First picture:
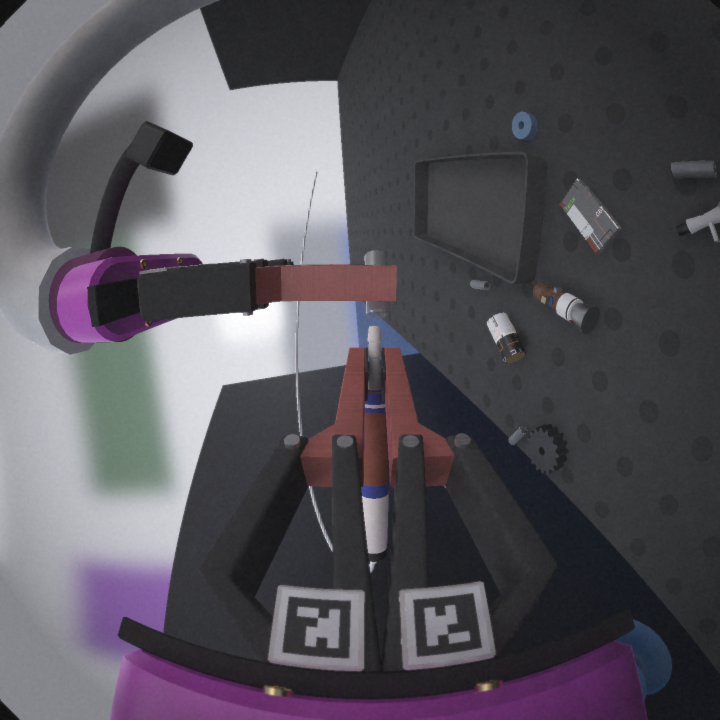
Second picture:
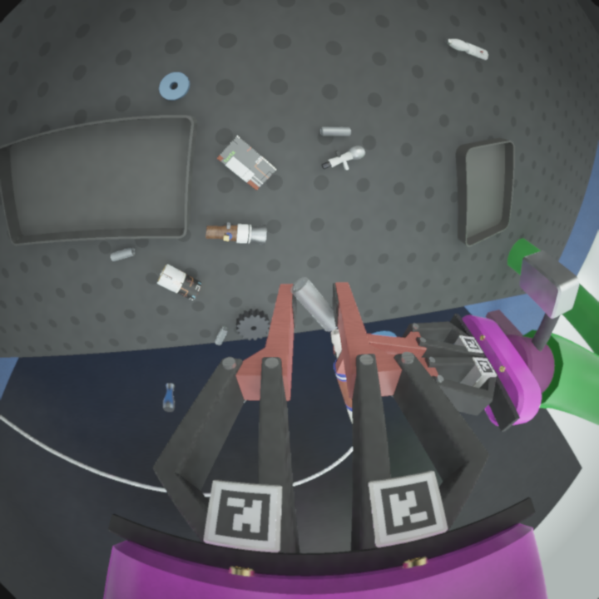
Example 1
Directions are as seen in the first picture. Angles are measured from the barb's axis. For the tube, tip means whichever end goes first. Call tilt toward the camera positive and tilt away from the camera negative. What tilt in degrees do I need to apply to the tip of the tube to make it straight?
-19°
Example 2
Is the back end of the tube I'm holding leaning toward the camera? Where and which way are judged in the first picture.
No.
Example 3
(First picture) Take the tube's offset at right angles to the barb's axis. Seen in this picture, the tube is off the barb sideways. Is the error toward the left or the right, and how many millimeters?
Toward the right, 2 mm
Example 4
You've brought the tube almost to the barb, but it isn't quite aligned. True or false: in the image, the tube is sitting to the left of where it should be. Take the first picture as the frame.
False
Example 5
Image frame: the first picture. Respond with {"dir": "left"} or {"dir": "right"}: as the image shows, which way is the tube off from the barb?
{"dir": "right"}
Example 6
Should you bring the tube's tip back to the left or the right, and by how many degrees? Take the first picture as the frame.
The left, 2°
